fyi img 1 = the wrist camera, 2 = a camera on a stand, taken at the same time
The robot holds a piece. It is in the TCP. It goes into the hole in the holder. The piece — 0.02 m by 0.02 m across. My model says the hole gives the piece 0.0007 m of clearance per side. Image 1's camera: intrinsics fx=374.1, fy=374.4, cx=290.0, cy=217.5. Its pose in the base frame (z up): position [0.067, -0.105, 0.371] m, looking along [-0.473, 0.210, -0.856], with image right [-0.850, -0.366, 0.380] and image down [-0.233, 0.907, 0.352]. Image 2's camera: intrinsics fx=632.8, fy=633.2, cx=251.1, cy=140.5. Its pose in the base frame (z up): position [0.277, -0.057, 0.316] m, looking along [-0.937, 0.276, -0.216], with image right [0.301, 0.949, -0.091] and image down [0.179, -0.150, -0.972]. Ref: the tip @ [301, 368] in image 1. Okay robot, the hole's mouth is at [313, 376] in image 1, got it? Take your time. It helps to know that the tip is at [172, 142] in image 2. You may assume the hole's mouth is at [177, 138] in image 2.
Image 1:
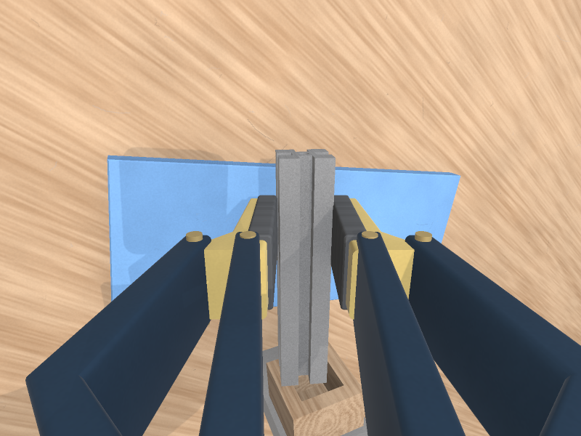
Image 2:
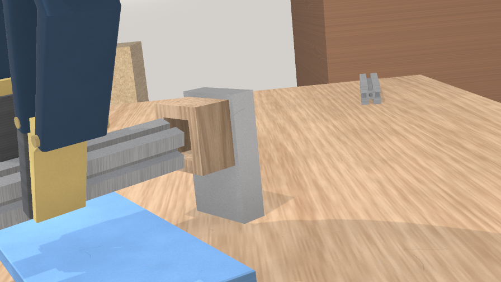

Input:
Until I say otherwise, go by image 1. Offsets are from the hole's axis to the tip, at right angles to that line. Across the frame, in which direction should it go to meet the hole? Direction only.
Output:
right
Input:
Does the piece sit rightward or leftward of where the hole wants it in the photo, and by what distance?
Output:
Leftward, 5 mm
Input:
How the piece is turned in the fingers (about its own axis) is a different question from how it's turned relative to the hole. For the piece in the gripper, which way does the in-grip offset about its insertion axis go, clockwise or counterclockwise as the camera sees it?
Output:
counterclockwise
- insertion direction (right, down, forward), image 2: [0.72, -0.21, 0.66]
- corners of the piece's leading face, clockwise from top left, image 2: [161, 118], [184, 132], [183, 168], [162, 152]
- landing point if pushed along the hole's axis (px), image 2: [184, 139]
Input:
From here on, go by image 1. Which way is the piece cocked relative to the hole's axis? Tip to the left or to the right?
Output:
left
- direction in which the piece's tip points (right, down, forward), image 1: [0.00, 0.94, 0.33]
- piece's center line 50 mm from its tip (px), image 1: [302, 272]
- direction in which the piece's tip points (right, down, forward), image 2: [0.76, -0.25, 0.60]
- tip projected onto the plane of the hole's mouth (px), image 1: [301, 380]
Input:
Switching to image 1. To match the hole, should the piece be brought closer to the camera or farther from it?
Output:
Farther
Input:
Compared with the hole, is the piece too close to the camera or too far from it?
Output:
Too close
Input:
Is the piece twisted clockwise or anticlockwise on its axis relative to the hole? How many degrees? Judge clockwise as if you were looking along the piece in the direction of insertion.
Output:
clockwise, 16.3°
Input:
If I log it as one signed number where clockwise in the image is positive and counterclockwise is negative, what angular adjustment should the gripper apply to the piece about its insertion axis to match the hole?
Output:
-16.3°
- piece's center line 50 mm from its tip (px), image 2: [82, 170]
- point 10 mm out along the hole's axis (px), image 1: [312, 360]
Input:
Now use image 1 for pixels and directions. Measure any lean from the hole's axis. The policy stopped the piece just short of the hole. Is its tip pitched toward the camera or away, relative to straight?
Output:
Its tip is pitched toward the camera.
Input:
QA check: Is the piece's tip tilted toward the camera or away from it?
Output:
The tip is tilted 4.0° toward the camera.
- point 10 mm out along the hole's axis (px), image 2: [162, 143]
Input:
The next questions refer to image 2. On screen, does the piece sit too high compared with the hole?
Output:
No
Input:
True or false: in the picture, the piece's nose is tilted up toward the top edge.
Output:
True
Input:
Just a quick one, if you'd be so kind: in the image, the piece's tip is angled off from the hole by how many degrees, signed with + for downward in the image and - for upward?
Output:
-1.6°
